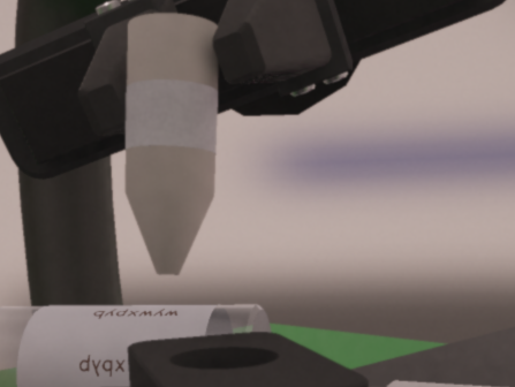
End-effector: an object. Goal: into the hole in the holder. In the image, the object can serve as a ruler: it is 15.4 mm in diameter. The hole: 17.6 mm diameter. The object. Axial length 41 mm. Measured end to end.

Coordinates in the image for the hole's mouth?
(224, 357)

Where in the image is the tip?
(167, 274)

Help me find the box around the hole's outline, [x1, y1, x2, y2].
[169, 346, 278, 369]

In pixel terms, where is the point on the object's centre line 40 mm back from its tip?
(173, 36)

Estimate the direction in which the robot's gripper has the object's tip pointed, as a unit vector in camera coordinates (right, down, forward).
[-0.03, 1.00, 0.09]

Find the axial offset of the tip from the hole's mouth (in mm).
12 mm

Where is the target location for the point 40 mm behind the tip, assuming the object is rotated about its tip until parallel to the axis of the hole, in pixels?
(155, 30)

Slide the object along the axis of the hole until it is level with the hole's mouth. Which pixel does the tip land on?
(171, 343)

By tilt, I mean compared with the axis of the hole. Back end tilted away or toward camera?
away

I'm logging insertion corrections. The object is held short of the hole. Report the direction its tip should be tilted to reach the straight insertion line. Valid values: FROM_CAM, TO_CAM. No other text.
FROM_CAM

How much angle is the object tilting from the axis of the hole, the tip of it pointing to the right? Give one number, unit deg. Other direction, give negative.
-4.2

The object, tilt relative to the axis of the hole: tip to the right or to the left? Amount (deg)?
Left, 4.2°

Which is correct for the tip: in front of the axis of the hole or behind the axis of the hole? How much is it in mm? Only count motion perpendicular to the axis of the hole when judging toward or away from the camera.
Behind, 14 mm

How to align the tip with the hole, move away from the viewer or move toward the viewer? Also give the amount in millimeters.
Toward, 14 mm
